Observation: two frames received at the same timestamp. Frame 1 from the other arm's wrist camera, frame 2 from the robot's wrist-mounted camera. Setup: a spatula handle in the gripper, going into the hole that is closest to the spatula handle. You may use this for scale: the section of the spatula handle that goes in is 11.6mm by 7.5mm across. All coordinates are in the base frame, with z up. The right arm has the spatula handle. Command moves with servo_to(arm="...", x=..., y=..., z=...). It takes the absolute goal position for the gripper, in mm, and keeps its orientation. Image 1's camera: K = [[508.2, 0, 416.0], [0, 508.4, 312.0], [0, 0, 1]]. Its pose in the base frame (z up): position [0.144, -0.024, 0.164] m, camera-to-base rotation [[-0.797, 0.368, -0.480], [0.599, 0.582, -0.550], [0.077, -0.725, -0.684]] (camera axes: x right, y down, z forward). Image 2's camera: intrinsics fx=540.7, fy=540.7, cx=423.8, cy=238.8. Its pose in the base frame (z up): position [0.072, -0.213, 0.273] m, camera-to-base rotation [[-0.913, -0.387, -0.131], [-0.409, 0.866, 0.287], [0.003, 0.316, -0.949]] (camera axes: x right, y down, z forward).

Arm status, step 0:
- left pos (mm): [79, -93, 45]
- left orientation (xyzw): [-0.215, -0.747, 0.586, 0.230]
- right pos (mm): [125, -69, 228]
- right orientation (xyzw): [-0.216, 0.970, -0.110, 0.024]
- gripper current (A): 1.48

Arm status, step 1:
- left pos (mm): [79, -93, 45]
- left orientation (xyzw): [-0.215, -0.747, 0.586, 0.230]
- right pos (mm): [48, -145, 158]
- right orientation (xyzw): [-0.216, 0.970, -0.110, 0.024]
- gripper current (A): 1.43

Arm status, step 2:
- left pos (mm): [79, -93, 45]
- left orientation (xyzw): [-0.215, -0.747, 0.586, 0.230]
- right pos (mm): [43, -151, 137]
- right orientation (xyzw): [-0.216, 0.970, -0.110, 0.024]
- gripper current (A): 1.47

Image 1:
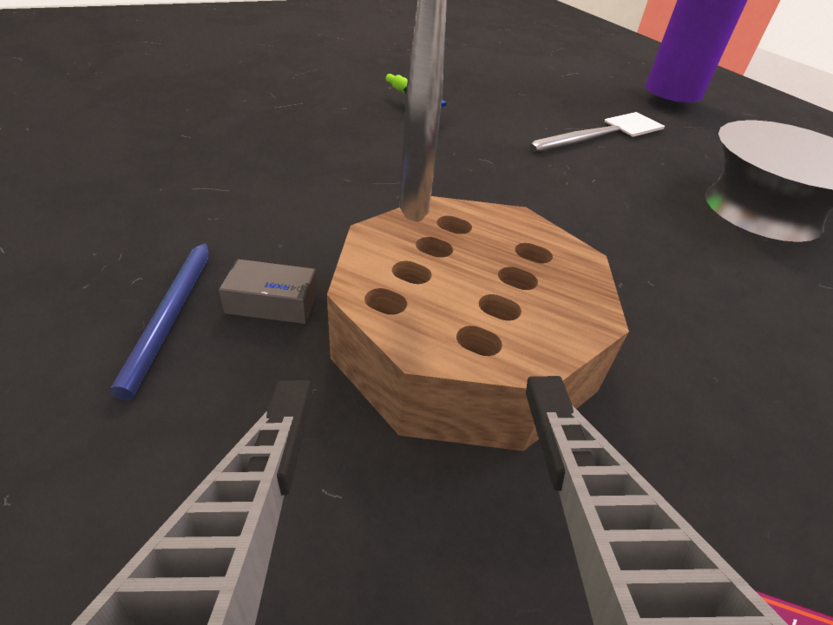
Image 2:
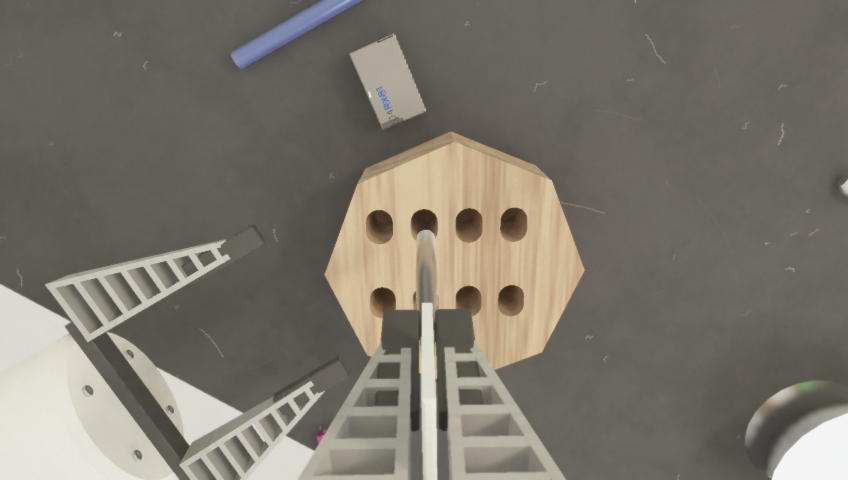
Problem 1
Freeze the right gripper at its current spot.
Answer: servo_to(arm="right", x=43, y=-151, z=137)
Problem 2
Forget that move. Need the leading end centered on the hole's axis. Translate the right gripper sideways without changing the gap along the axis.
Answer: servo_to(arm="right", x=43, y=-149, z=137)
